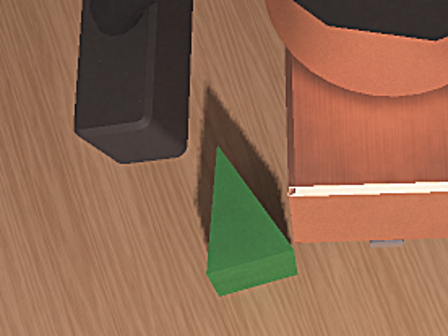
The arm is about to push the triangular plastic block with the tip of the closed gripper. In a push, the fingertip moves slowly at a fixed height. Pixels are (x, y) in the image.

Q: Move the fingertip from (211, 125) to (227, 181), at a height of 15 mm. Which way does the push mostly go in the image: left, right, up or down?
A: down

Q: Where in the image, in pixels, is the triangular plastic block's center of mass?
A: (244, 236)

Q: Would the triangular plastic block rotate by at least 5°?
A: No
